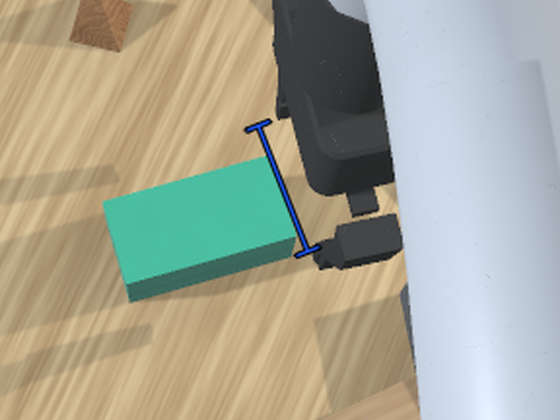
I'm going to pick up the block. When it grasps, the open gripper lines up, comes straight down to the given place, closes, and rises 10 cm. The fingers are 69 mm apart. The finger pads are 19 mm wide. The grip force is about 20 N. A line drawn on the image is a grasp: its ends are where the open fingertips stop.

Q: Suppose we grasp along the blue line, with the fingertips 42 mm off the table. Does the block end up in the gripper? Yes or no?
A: No
